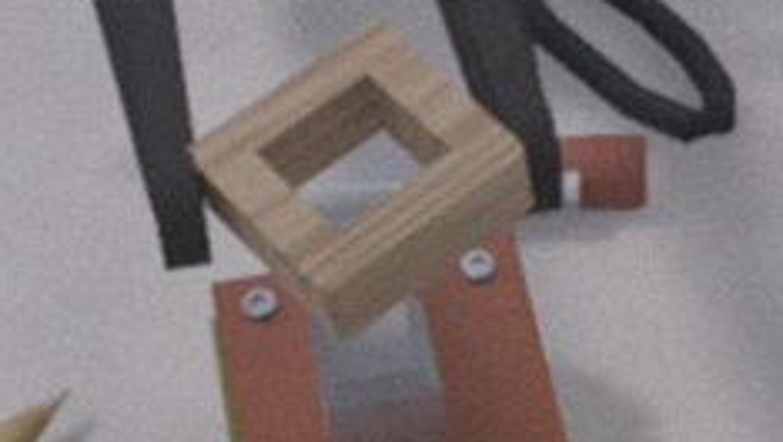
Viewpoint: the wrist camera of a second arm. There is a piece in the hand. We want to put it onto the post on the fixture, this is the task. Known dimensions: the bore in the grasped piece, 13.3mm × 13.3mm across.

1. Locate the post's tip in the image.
[371, 342]
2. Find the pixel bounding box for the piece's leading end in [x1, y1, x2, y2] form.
[204, 76, 538, 346]
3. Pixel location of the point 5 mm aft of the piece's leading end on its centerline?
[358, 171]
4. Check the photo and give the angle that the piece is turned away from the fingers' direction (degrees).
104.5°
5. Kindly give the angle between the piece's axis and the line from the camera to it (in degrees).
41.7°
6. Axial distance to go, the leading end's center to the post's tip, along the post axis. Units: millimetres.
17.9 mm
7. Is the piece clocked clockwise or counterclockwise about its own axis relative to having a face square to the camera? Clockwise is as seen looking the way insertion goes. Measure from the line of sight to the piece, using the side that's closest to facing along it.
Counterclockwise
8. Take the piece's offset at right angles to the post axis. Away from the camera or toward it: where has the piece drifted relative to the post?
Away from it
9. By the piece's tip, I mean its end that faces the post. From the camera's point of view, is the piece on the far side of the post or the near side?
The far side
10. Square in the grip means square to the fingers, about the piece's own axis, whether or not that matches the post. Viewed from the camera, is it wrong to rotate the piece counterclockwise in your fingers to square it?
Yes
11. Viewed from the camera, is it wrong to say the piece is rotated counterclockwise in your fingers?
No
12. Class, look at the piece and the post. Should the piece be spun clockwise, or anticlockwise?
clockwise
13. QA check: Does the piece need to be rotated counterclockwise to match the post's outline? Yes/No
No
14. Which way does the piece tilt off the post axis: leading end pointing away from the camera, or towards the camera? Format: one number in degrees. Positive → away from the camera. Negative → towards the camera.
-1.5
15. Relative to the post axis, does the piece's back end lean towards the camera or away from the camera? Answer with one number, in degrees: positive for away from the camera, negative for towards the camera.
1.5
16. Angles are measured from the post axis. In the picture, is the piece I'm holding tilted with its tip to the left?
No
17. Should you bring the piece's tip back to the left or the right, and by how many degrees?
The left, 6.5°
